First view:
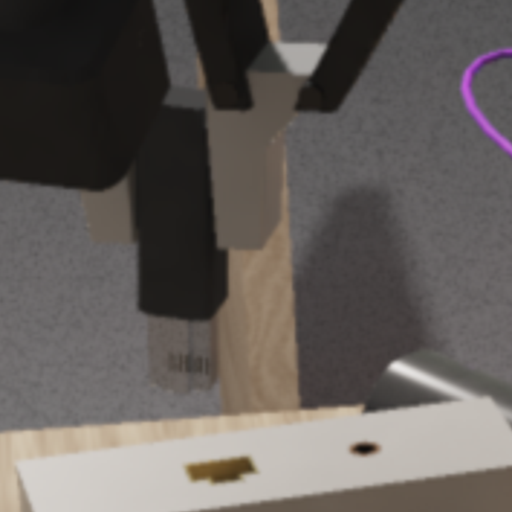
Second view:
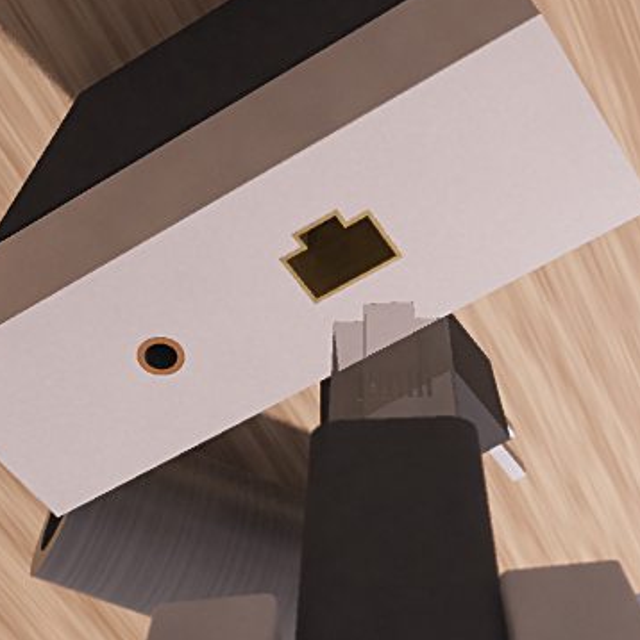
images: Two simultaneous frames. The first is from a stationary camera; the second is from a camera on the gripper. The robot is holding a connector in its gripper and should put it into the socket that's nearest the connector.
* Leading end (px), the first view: [183, 382]
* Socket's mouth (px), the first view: [220, 468]
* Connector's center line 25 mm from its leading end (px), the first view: [183, 253]
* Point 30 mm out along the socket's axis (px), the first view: [210, 320]
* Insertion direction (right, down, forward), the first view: [0.00, 0.83, 0.55]
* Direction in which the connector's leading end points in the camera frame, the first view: [-0.06, 0.84, 0.53]
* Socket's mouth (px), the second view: [341, 257]
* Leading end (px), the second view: [392, 342]
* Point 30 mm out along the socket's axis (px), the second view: [350, 461]
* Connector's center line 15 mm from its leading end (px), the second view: [397, 472]
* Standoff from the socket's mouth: 18.7 mm
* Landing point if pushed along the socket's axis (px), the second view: [379, 235]
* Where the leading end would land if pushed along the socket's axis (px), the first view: [190, 473]

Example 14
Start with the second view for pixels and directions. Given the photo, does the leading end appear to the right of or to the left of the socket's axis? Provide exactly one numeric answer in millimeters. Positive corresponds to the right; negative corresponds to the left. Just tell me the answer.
5.0

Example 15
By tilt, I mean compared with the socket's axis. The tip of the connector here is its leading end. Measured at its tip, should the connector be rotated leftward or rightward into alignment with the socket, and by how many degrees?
Leftward, 3.4°

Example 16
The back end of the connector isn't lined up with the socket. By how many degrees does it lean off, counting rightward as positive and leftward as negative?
-3.4°

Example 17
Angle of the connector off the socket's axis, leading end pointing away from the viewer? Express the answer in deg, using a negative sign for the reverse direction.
-2.0

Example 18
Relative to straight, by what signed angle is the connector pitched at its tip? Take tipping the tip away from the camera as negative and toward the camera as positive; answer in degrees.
+2.0°

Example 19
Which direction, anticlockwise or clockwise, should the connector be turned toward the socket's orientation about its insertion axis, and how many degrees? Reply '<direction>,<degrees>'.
anticlockwise,27.5

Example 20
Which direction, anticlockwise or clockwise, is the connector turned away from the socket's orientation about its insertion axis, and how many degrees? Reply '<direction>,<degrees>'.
clockwise,27.5

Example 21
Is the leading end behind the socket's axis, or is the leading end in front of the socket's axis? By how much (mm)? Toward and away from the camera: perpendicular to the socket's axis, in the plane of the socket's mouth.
2.9 mm in front

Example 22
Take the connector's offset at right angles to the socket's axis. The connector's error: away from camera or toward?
Toward the camera.

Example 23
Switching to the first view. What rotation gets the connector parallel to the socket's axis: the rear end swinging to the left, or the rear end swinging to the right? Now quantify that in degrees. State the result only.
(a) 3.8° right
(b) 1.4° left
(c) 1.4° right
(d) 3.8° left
d

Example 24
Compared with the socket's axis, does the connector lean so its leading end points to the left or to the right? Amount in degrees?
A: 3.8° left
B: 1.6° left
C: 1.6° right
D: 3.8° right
A
